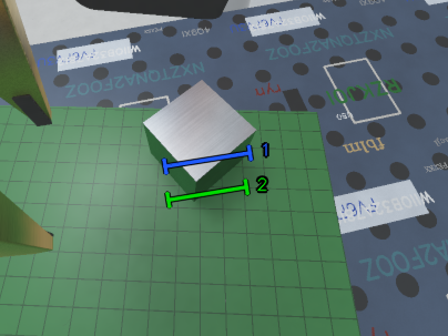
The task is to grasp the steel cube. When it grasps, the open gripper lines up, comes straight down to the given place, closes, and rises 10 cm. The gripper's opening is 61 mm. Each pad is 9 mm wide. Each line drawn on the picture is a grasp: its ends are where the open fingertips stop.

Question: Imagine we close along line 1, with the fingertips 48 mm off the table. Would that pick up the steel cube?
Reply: No.
